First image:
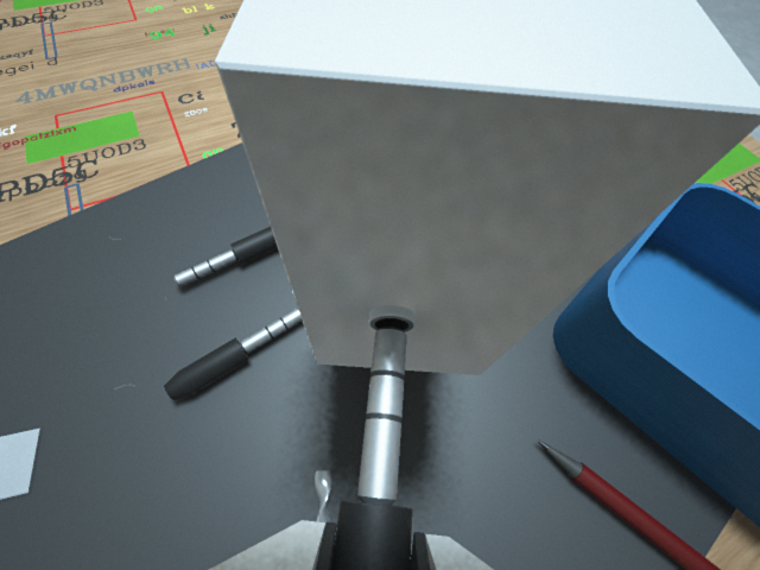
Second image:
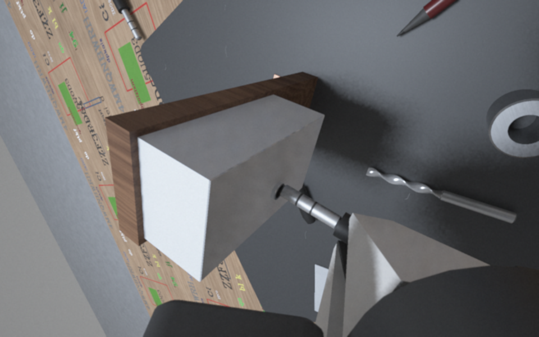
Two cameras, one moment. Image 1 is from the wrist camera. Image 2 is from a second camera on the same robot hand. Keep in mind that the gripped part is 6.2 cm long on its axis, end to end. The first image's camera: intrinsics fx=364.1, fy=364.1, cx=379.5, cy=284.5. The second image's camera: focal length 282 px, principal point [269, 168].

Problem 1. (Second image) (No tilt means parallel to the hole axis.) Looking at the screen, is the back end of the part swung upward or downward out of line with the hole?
downward
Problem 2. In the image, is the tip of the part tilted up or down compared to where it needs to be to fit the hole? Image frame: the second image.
up
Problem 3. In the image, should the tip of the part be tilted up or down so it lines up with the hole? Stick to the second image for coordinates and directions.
down
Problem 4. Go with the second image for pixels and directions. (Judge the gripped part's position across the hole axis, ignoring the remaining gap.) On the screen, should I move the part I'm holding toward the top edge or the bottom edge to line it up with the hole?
bottom
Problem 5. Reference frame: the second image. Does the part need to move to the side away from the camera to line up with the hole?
No
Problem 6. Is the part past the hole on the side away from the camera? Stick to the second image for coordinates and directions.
Yes
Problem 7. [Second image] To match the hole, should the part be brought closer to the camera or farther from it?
Closer
